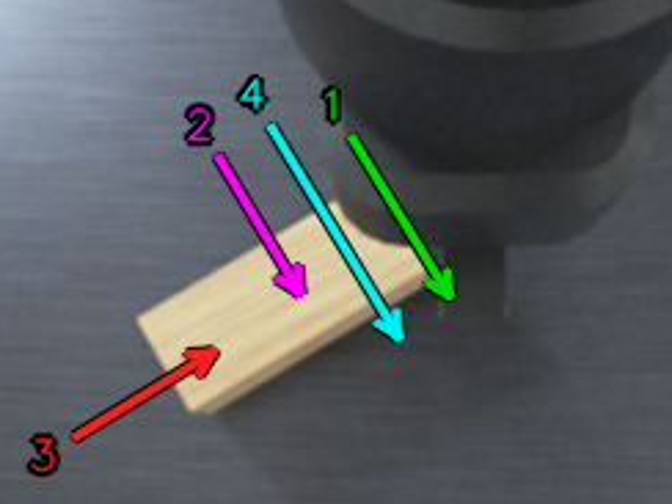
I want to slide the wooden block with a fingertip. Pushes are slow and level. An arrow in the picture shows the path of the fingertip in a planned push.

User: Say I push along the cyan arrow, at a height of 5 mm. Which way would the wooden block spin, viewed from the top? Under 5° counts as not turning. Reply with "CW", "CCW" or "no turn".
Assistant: CW
